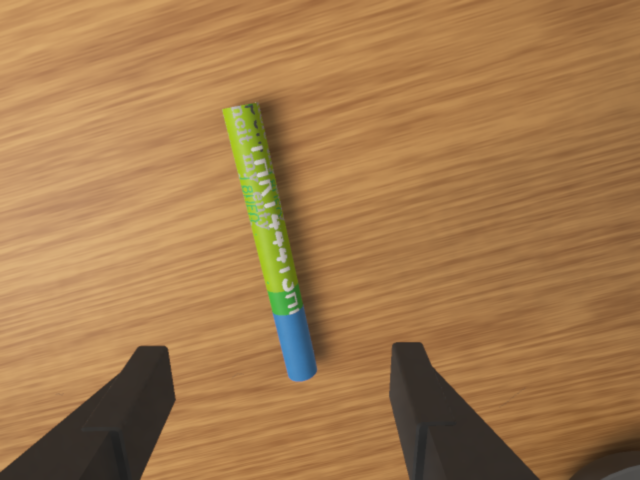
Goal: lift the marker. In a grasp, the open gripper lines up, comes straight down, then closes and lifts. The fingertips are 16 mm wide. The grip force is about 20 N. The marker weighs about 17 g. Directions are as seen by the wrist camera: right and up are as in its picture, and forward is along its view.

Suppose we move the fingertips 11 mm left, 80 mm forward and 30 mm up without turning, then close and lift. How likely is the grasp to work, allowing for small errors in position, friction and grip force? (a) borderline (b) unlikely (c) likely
b

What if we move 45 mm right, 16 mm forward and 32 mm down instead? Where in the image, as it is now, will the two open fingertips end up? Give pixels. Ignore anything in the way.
(332, 459) and (523, 455)

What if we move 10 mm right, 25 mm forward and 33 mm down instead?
(228, 446) and (407, 444)
